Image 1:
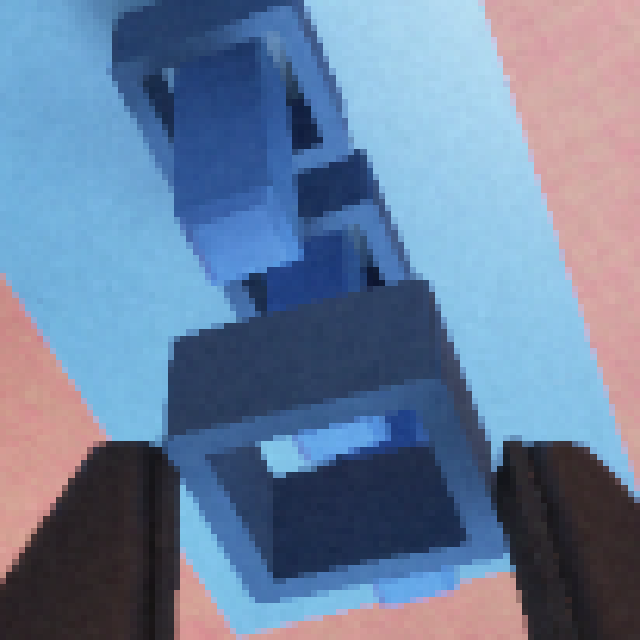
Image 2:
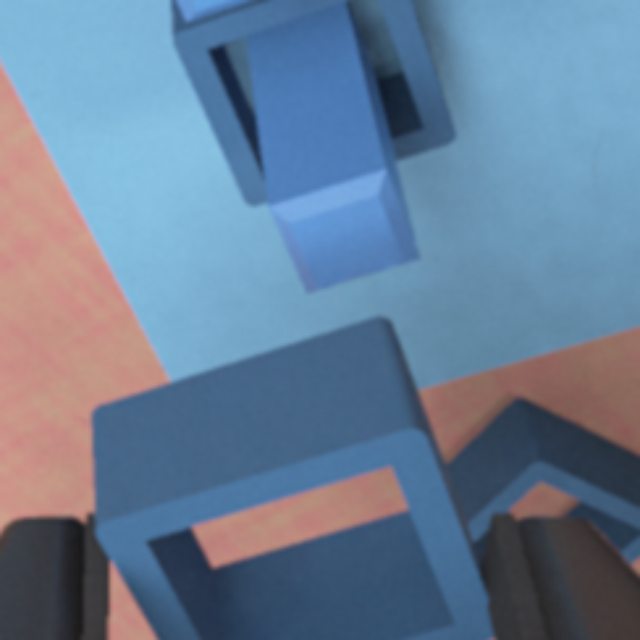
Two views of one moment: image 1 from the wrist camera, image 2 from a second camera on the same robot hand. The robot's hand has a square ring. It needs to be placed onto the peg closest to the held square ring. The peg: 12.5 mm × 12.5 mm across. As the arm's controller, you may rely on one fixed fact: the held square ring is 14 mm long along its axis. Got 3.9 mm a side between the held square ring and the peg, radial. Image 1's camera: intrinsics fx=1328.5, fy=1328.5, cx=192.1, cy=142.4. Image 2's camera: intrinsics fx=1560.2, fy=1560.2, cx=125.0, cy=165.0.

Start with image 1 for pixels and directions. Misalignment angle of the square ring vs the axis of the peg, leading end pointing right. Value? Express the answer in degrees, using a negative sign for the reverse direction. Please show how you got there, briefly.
Leading end at x=334, y=395
10 mm back along its center line: x=339, y=470
If it were straight, that would be at x=343, y=469
The difference has a component of 4.7 px left
At about 10.19 px/mm, that's 4.7 / 10.19 = 0.5 mm
Its rear end leans asin(0.5 / 10) = 3° that way, so its leading end points right
Answer: 3
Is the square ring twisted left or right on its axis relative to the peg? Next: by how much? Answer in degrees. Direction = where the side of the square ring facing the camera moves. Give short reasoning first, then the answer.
Across its leading end, its midline runs from x=213, y=423 to x=461, y=365
Matched to the peg, that would run from x=214, y=424 to x=460, y=364
So it's rolled about 1° right
Answer: 1 deg right
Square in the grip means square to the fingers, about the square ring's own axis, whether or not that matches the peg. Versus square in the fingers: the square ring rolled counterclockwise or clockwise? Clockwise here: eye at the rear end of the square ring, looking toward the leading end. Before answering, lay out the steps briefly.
Across its leading end, its midline runs from x=213, y=423 to x=461, y=365
Square in the fingers, that would run from x=205, y=390 to x=464, y=399
So it's rolled about 21° counterclockwise
Answer: counterclockwise
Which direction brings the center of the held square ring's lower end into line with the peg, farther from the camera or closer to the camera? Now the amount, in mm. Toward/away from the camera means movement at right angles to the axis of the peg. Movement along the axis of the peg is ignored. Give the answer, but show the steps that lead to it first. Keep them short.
Image 1: leading end at x=334, y=395, peg at x=240, y=244
Image 2: leading end at x=283, y=464, peg at x=347, y=242
Let g be the gap along the axis, d the offset away from image 1's camera, and s the offset to the right in image 1
s ≈ 9.1 mm
In image 1 it looks 16.1 mm out along the axis: 0.64 g + 0.77 d - 0.03 s = 16.1
In image 2 it looks 18.3 mm out along the axis: 0.63 g - 0.77 d - 0.1 s = 18.3
Solving: g = 28.0 mm, d = -2.0 mm
Answer: 2.0 mm farther
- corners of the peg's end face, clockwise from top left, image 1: x=190, y=228, x=262, y=205, x=289, y=260, x=218, y=282
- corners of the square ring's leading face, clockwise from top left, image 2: x=85, y=406, x=388, y=310, x=466, y=518, x=191, y=598
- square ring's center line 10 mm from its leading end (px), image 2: x=298, y=550
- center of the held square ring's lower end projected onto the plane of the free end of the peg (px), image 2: x=259, y=265
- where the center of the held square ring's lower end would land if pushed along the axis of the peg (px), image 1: x=313, y=225
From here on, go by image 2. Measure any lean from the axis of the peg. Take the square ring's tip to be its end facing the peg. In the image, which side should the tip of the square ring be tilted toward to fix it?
Right
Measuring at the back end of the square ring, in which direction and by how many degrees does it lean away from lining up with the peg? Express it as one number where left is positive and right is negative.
-3°
